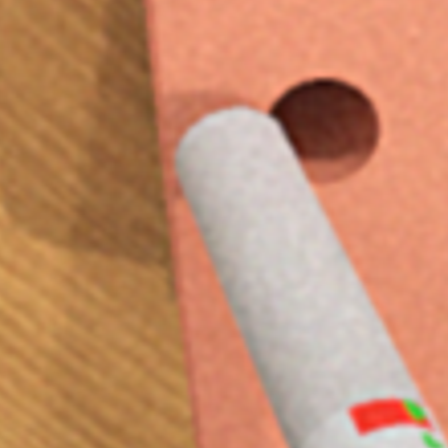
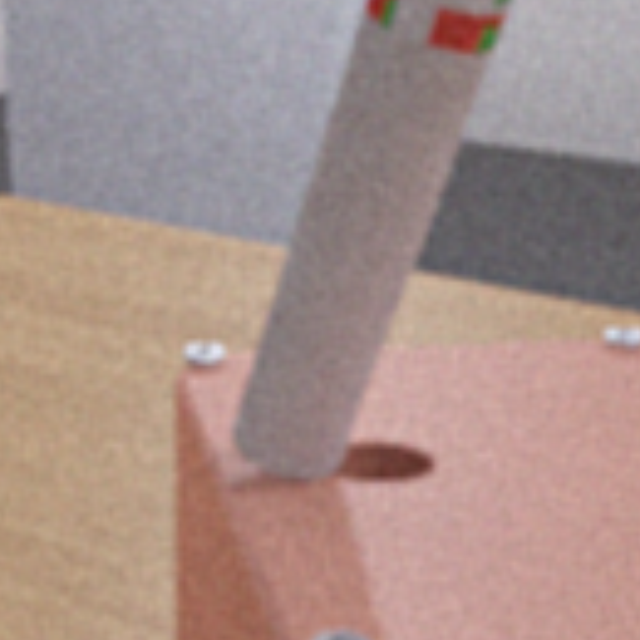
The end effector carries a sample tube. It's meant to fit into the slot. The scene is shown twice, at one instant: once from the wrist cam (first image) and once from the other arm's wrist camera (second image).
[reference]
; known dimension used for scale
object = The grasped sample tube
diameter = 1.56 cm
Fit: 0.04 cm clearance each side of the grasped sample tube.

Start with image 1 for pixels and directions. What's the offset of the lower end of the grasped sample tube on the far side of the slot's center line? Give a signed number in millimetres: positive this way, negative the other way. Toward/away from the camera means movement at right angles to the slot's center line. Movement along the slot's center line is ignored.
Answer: +0.3

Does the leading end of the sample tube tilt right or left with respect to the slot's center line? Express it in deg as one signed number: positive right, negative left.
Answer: -12

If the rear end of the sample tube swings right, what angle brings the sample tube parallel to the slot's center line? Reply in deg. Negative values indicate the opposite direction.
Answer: -12

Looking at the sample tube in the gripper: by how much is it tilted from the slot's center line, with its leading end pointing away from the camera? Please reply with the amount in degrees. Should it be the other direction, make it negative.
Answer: -14

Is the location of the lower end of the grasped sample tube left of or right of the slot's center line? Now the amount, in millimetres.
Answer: left, 13.1 mm

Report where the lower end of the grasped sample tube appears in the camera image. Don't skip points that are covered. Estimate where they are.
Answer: (228, 151)

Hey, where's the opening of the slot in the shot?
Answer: (322, 131)

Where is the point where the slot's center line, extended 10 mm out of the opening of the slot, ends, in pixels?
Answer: (327, 161)

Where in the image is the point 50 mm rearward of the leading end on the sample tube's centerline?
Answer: (344, 400)

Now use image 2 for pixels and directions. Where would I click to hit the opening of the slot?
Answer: (376, 461)

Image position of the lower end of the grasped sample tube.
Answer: (283, 451)

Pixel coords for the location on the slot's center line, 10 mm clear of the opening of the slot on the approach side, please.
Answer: (380, 391)

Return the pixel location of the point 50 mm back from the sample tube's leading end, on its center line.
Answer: (406, 93)

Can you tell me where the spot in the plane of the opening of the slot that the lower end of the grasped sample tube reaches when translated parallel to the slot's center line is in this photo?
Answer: (283, 468)

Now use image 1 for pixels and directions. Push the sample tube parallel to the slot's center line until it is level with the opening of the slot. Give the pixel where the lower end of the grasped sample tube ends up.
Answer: (228, 144)
